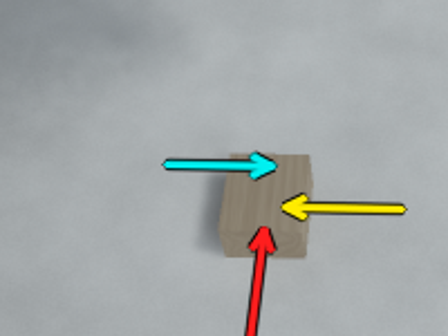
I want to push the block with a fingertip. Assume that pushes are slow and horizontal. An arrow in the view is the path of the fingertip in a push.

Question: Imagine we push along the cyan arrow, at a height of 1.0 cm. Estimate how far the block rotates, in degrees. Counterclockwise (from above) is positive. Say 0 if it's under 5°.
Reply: -45
